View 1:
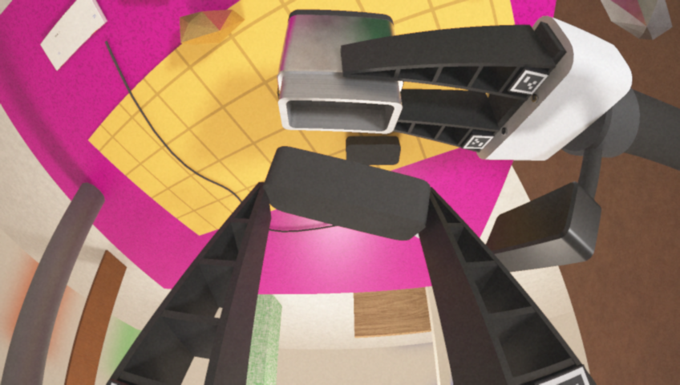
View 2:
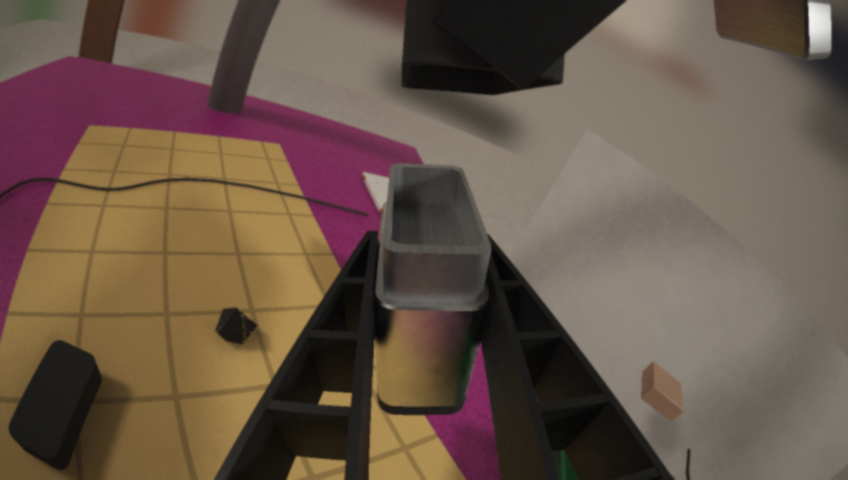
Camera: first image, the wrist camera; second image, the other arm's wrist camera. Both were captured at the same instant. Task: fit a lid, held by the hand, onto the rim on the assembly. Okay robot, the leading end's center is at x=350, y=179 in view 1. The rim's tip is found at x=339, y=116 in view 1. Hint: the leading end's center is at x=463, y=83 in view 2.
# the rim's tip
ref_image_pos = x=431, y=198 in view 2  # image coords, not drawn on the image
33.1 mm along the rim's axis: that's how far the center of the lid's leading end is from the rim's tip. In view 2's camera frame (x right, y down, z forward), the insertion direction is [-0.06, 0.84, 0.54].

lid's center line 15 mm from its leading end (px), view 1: x=342, y=214
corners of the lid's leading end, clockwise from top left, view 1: x=274, y=142, x=435, y=182, x=411, y=208, x=283, y=177
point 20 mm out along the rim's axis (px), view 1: x=339, y=154
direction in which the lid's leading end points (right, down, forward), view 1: [0.23, -0.90, 0.38]
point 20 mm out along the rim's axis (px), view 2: x=437, y=129
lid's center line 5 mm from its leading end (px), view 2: x=464, y=63
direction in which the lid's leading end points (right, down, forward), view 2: [-0.07, 0.94, 0.33]
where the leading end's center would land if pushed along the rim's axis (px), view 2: x=450, y=206
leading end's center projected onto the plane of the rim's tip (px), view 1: x=349, y=110
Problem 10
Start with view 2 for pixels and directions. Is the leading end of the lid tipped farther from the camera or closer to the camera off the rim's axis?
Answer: closer
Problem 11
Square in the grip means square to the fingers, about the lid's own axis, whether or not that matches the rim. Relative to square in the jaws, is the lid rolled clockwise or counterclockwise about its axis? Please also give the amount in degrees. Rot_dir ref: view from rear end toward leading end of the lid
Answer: 0°
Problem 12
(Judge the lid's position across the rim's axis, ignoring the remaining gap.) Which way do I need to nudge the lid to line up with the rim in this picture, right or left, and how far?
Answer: Left, 5.4 mm
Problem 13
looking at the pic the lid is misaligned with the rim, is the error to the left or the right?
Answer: to the right
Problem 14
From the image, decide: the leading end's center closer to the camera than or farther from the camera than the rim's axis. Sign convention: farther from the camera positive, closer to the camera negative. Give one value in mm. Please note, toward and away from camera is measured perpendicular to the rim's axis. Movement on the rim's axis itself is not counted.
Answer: -3.6
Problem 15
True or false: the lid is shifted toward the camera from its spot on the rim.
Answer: True
